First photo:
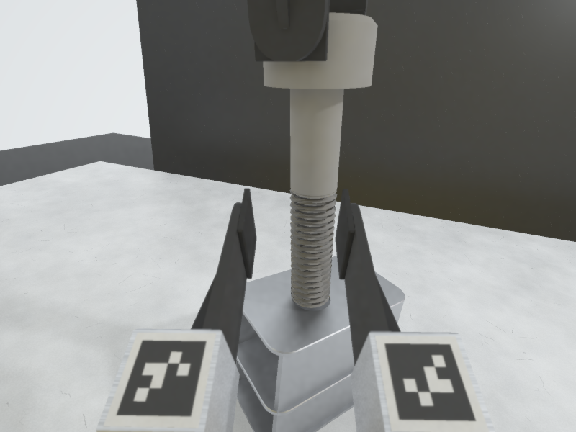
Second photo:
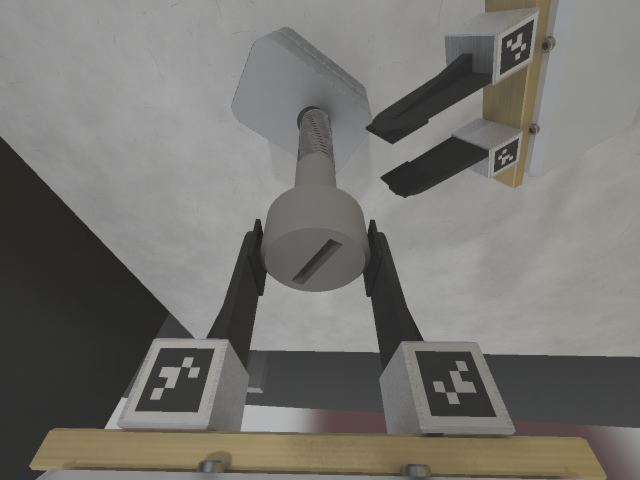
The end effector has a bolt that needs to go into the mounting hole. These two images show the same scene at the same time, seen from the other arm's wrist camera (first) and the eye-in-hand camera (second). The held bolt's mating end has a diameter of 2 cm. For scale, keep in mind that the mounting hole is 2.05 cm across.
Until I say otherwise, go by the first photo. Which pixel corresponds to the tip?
(310, 295)
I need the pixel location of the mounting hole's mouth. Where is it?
(310, 297)
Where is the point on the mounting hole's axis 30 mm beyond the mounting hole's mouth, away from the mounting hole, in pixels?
(317, 246)
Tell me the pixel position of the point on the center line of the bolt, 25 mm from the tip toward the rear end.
(311, 253)
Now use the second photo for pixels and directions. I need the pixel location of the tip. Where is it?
(315, 124)
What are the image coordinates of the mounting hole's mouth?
(312, 123)
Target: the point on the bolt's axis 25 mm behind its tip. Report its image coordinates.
(315, 142)
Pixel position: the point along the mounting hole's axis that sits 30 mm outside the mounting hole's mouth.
(307, 141)
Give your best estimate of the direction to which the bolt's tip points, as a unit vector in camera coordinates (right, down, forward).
[0.01, -0.73, 0.68]
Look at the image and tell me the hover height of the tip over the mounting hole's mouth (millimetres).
3.1
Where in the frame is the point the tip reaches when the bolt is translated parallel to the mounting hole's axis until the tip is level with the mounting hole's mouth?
(316, 122)
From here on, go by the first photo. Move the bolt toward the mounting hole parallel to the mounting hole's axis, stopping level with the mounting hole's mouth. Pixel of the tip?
(309, 300)
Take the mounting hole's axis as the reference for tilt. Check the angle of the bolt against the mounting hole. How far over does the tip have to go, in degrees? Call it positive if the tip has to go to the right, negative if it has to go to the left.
-4°
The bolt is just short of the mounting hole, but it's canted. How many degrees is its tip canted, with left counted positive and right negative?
-4°
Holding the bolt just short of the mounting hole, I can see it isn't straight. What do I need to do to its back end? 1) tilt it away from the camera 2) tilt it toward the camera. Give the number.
1
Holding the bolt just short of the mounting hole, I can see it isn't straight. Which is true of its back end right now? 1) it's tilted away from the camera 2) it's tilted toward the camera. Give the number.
2
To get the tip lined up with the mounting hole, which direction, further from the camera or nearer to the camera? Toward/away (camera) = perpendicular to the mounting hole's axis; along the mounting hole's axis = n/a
Further
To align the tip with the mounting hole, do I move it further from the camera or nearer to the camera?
Further
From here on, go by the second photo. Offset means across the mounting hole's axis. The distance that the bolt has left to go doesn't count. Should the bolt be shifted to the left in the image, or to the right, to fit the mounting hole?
It should be shifted to the left.
